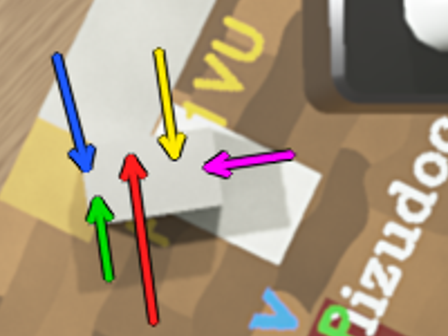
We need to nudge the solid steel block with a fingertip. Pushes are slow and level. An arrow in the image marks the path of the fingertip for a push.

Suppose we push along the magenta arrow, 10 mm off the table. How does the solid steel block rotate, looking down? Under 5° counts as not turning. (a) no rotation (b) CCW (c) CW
a

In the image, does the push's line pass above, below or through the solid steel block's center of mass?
Through it

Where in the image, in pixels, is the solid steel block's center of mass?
(152, 175)

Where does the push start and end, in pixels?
From (290, 154) to (208, 167)
